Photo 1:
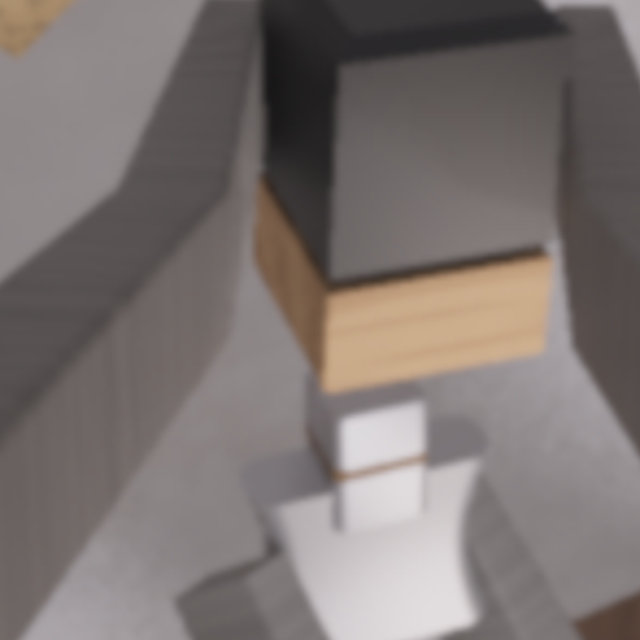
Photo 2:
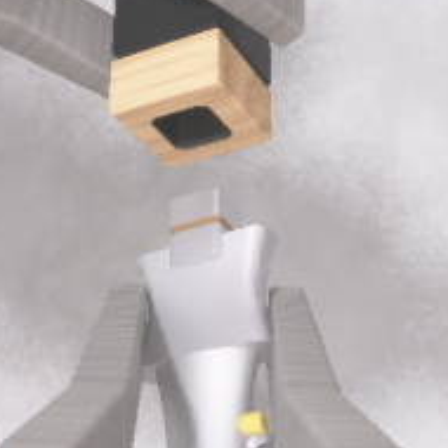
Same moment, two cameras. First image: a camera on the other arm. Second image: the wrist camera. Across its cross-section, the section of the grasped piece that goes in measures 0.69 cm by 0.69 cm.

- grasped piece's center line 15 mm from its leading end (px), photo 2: [206, 316]
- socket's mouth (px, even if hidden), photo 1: [393, 310]
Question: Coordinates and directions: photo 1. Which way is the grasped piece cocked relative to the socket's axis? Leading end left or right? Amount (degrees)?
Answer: 3.0° left
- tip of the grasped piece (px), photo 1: [365, 382]
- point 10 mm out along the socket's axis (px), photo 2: [190, 201]
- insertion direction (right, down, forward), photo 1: [0.06, -0.89, -0.46]
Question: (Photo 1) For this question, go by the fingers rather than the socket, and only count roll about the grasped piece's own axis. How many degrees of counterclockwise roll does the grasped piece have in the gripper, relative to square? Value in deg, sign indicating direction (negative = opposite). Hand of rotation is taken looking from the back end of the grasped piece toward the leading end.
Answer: 28.3
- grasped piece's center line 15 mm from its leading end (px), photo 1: [366, 557]
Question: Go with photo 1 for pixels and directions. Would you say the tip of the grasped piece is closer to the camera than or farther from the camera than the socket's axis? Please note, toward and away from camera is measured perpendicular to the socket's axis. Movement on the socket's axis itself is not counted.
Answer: farther
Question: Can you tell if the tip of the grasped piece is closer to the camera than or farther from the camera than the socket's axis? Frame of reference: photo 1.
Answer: farther
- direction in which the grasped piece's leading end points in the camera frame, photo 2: [-0.01, -0.89, 0.46]
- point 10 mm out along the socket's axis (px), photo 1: [385, 435]
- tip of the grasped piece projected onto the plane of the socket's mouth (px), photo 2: [206, 144]
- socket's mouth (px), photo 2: [191, 128]
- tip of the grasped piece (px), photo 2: [206, 205]
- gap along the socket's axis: 8.6 mm
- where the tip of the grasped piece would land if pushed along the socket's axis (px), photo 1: [371, 277]
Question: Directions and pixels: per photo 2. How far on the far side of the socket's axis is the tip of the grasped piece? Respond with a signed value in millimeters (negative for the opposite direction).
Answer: 3.5
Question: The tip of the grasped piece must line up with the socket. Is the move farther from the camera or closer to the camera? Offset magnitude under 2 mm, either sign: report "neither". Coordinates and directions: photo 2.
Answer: closer
